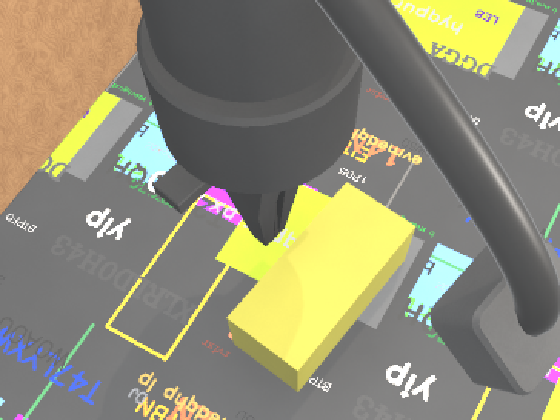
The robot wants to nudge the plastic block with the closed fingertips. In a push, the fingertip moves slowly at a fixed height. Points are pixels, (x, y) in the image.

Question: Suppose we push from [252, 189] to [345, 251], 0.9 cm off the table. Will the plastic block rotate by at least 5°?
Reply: Yes
